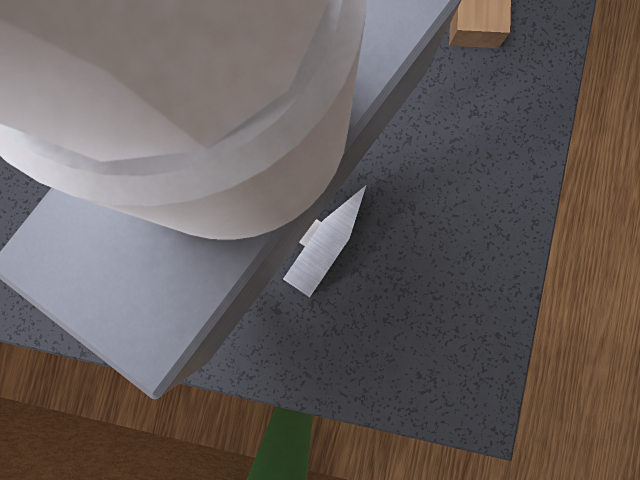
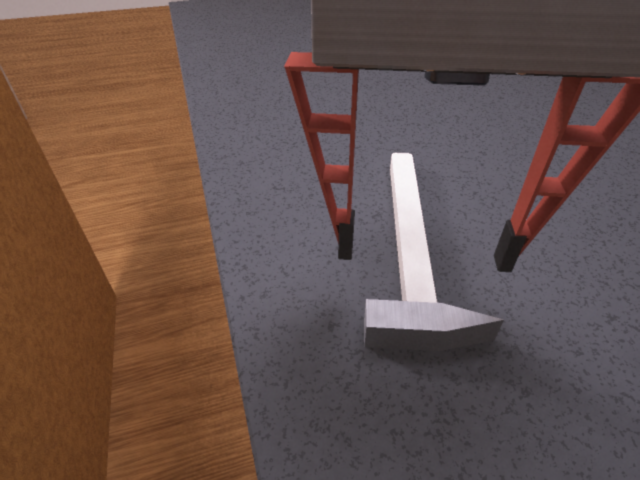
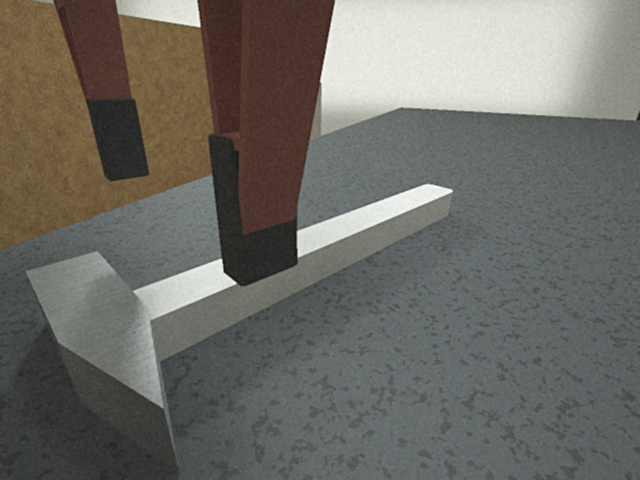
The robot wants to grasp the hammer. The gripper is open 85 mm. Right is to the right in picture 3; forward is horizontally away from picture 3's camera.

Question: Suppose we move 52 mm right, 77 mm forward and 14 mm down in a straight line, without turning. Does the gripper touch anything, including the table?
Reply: No
